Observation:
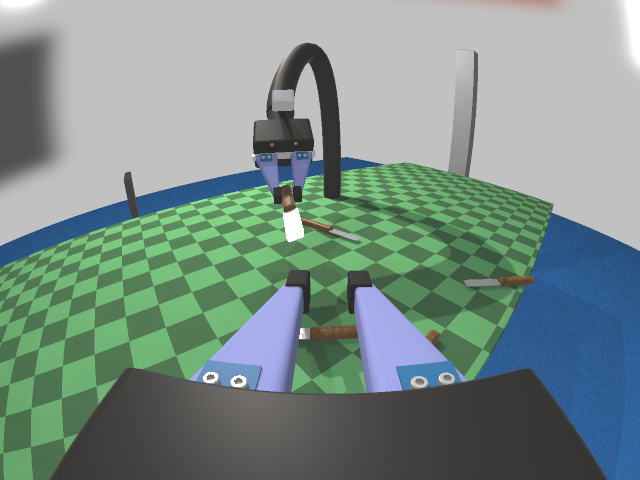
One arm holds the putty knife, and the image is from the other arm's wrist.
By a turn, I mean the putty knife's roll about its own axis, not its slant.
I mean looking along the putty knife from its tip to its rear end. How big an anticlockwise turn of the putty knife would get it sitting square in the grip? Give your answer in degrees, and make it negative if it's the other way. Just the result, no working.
-19
